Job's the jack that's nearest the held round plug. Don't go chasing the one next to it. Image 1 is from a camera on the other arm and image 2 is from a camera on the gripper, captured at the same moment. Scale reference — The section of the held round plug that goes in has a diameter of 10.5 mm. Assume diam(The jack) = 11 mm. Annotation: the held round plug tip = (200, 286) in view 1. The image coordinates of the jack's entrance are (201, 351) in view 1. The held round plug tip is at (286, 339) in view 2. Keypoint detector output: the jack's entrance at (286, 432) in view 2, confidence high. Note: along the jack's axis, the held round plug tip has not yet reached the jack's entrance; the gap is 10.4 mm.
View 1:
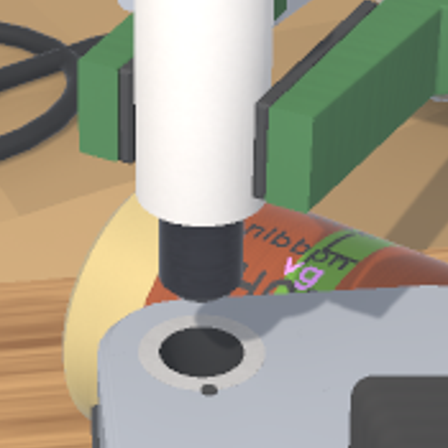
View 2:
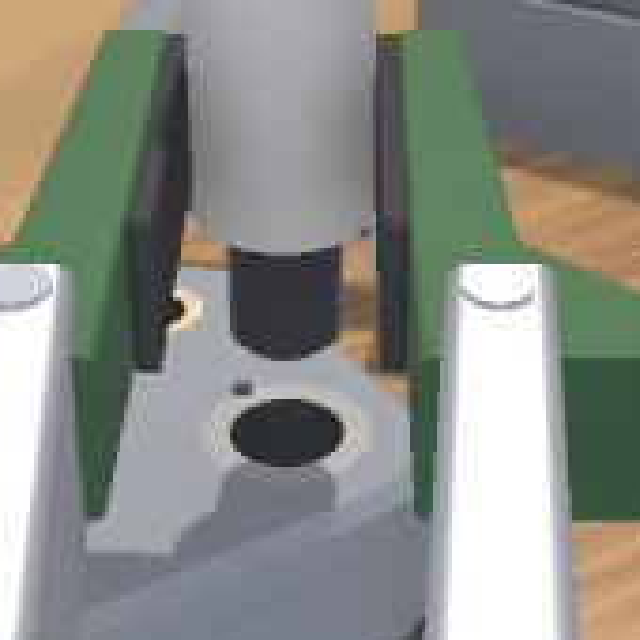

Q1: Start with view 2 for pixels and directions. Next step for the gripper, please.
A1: It's lined up and straight, so guide it straight in.
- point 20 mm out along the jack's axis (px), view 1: (202, 222)
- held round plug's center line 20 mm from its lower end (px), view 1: (202, 149)
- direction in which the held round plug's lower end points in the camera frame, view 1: [0.03, 0.86, 0.52]
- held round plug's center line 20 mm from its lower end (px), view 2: (283, 147)
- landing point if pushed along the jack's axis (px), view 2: (288, 431)
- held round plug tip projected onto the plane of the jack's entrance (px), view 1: (200, 352)
